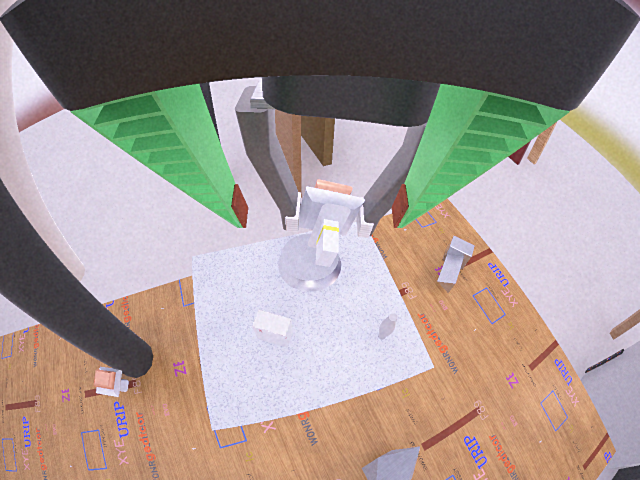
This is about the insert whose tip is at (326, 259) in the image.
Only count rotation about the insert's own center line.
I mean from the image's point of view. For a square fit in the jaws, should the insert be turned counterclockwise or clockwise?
Counterclockwise
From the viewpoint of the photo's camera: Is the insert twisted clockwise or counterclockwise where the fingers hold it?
Clockwise
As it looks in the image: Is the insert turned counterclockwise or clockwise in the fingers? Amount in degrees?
Clockwise, 10 deg
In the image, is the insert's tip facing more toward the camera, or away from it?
Toward
